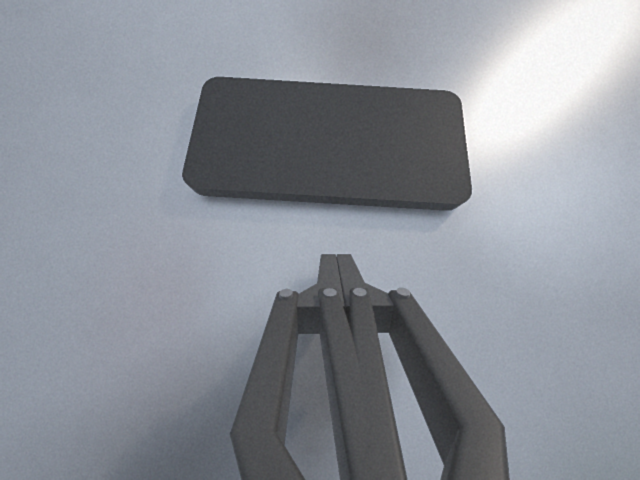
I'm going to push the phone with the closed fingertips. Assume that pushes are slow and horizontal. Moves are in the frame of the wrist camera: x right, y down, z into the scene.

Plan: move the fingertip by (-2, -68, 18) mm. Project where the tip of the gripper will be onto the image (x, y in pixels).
(329, 142)

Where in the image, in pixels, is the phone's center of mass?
(329, 141)

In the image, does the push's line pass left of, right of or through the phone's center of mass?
Through it

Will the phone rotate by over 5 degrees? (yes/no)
no
